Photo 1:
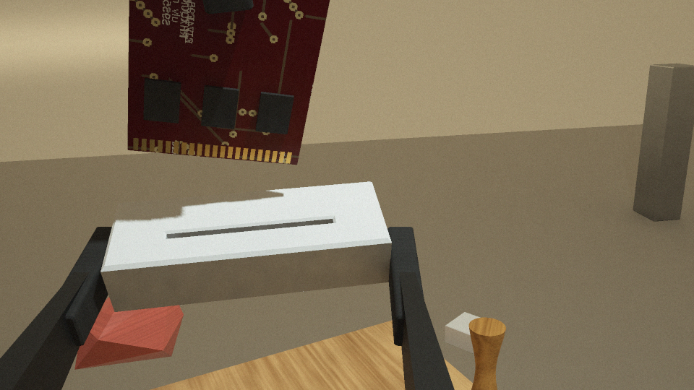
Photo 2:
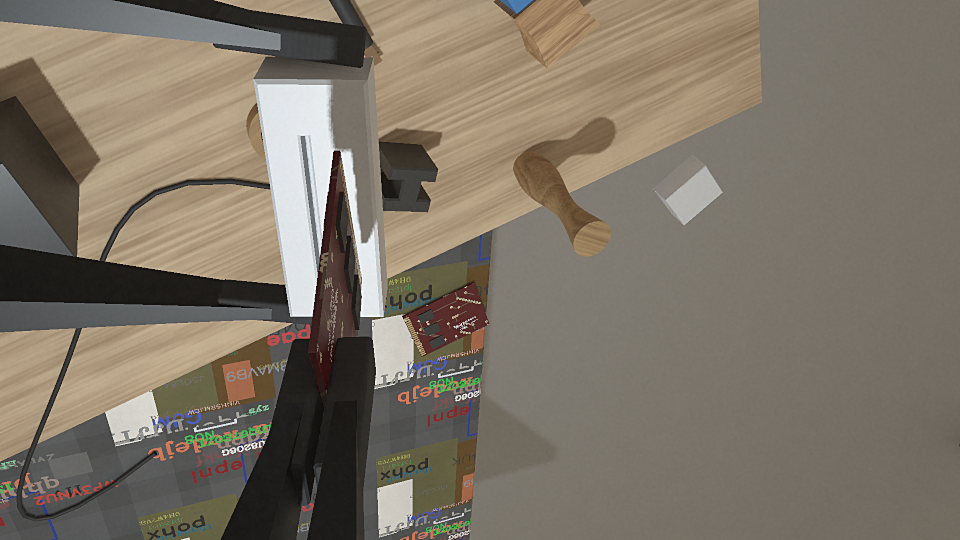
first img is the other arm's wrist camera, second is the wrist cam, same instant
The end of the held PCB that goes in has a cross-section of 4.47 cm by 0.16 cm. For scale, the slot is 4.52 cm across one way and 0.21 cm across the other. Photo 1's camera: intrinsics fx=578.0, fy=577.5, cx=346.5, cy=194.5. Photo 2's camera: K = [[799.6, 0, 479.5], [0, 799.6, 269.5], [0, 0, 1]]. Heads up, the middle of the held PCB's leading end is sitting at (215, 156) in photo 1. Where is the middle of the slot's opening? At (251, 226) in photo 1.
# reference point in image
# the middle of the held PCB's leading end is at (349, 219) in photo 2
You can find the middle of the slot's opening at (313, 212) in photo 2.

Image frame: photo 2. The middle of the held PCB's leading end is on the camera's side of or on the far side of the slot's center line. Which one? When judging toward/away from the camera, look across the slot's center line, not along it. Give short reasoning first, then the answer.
Photo 2: leading end at (349, 219), slot at (313, 212)
Photo 1: leading end at (215, 156), slot at (251, 226)
Let g be the gap along the axis, d the offset away from photo 2's camera, and s the offset to the right in photo 2
s ≈ 9.3 mm
In photo 2 it looks -0.9 mm out along the axis: 0.55 g + 0.84 d - 0.03 s = -0.9
In photo 1 it looks 20.1 mm out along the axis: 0.77 g - 0.22 d + 0.6 s = 20.1
Solving: g = 15.7 mm, d = -11.0 mm
Answer: camera's side

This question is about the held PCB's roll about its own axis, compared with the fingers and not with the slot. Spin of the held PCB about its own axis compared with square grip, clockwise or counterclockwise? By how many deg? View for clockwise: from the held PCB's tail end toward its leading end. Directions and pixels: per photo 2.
0°

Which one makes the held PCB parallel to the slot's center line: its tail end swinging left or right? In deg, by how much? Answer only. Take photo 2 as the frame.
left, 5°

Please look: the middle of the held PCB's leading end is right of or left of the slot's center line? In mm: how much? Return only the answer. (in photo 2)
right, 9.3 mm

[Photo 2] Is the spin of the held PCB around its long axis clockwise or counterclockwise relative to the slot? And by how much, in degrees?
counterclockwise, 1°

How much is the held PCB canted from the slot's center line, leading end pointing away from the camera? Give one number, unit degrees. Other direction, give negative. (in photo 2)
-11
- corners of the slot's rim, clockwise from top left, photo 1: (166, 232), (332, 216), (333, 221), (165, 237)
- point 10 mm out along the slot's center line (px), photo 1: (247, 197)
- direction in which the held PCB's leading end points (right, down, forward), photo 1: [-0.21, 0.81, 0.54]
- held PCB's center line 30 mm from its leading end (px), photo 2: (339, 313)
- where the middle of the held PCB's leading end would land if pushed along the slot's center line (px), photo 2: (356, 188)
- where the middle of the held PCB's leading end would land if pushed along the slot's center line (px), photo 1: (222, 202)

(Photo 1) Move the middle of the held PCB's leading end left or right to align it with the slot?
right

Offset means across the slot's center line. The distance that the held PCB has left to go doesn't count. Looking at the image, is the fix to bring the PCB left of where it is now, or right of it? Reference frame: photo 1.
The fix is to bring it right.
